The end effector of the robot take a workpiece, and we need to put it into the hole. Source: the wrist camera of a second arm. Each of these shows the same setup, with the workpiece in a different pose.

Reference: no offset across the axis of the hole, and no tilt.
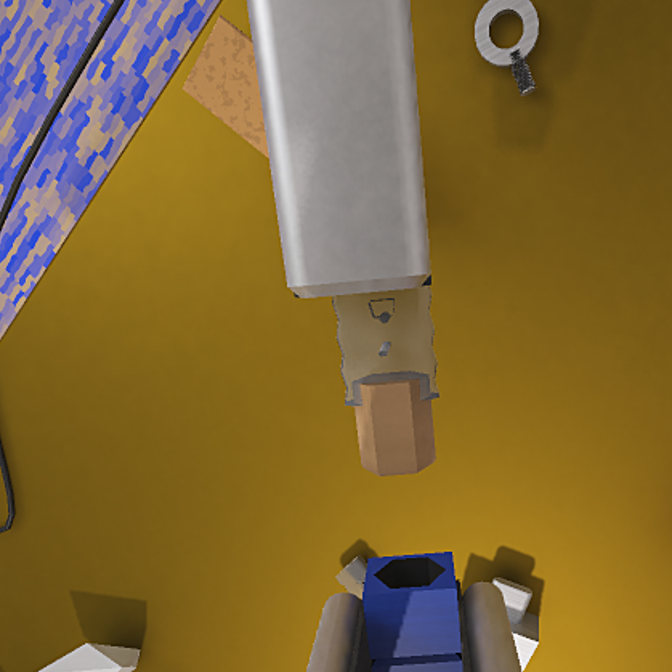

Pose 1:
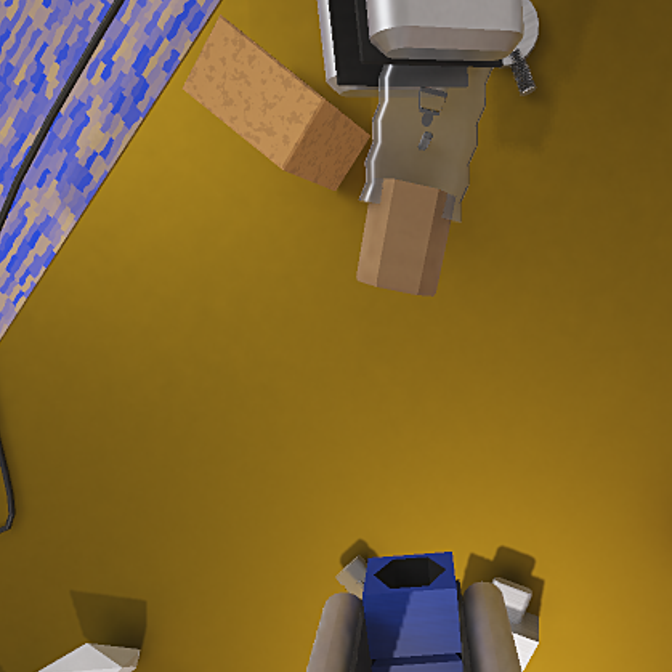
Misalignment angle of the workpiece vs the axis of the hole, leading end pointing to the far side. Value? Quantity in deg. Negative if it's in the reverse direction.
1
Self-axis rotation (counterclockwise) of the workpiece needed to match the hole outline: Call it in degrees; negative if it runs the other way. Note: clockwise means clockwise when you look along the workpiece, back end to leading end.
-4
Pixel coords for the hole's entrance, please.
(409, 572)

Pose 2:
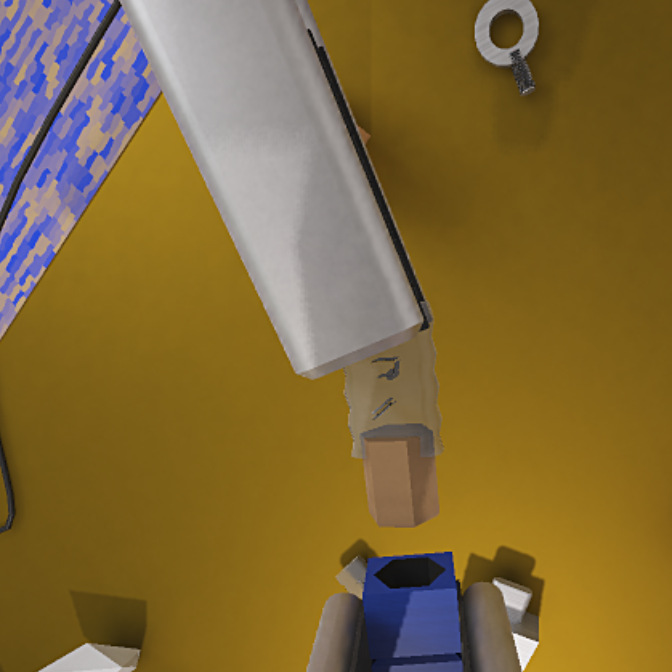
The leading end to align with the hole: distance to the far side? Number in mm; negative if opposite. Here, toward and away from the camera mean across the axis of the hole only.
0.1
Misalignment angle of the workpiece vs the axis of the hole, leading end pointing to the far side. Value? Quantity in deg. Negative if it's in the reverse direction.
0
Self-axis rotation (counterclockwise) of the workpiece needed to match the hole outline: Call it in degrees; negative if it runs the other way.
13
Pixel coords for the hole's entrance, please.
(409, 572)

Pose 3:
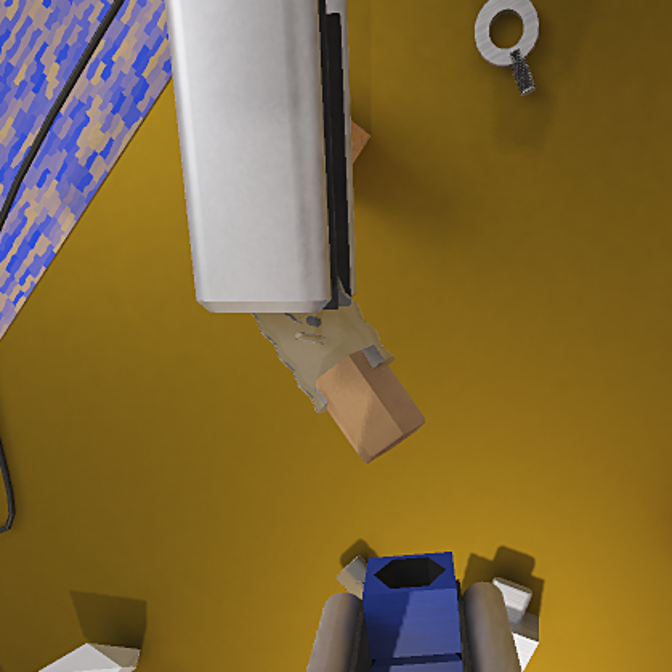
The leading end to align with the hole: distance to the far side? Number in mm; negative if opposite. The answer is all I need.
2.8
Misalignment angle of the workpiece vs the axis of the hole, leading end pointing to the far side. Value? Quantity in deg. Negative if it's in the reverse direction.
-20
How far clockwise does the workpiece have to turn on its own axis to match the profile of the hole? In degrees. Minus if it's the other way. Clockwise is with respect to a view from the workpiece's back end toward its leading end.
-7
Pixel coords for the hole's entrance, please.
(409, 572)

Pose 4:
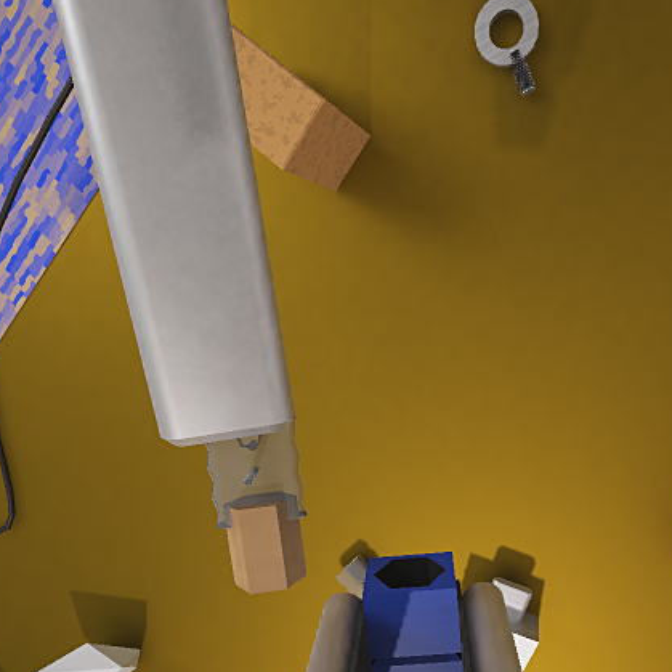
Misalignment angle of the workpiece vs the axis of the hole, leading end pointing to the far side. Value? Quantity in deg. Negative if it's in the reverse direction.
-6
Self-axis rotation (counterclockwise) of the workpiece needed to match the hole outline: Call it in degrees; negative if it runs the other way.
-9
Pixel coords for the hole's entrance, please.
(409, 572)

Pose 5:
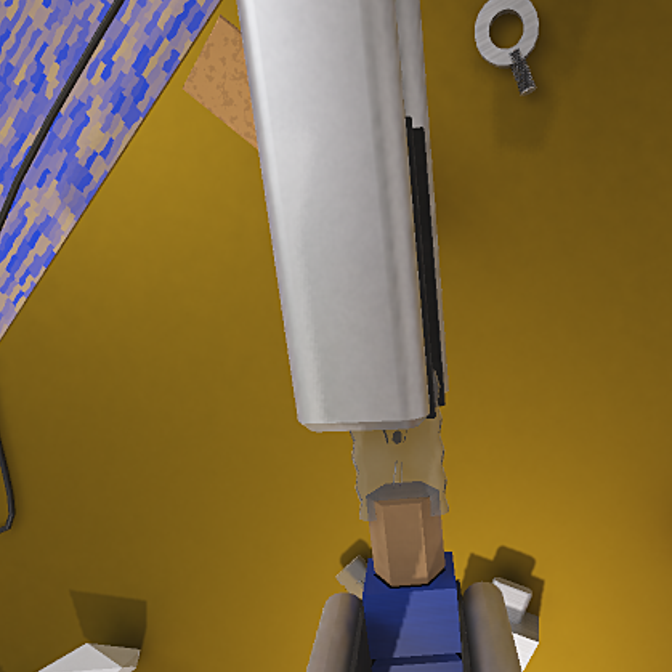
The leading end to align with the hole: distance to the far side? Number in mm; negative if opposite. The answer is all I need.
-0.1
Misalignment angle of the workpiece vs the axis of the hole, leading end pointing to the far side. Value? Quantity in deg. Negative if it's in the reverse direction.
0
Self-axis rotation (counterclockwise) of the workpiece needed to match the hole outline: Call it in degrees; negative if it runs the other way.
0
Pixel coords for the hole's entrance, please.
(409, 572)

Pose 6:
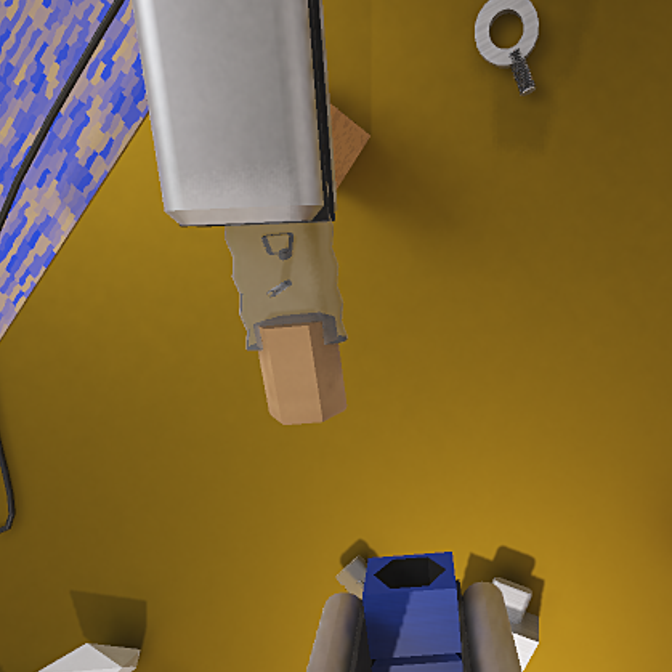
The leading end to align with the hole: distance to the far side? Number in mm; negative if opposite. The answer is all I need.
0.8
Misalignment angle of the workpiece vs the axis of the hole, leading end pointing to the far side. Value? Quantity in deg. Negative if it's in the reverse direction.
5
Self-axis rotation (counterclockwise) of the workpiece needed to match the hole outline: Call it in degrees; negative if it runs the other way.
1
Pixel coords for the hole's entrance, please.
(409, 572)

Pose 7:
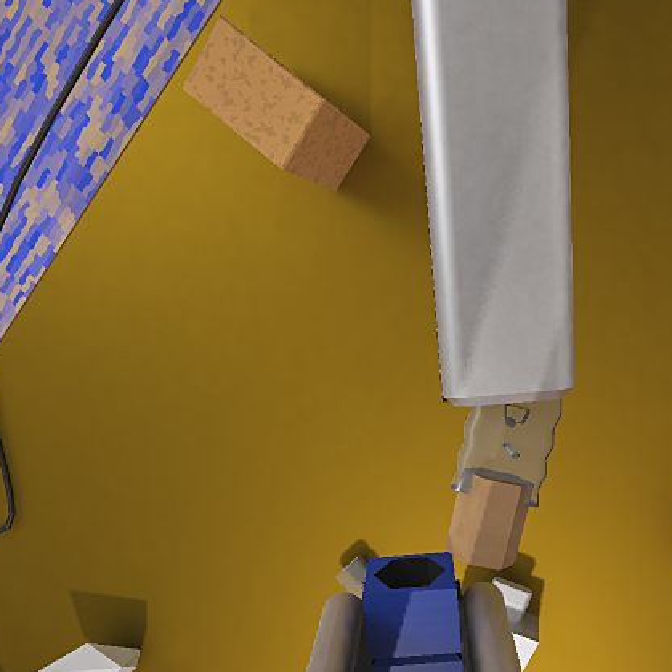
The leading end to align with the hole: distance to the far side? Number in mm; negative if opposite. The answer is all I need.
0.1
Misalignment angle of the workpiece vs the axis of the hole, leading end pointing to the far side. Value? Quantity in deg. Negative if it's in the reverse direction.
-8
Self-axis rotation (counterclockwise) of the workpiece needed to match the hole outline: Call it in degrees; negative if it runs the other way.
1
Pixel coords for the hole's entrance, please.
(409, 572)
